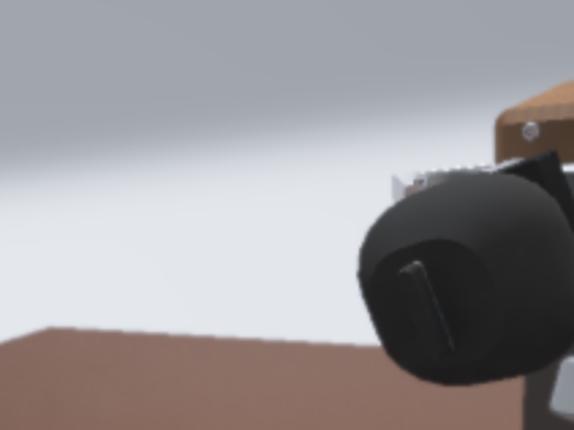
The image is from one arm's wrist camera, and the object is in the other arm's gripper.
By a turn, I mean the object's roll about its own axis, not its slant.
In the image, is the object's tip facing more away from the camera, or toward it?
Toward
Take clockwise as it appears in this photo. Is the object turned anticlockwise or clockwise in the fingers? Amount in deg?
19° anticlockwise
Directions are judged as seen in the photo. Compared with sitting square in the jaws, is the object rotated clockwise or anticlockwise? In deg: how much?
19° anticlockwise
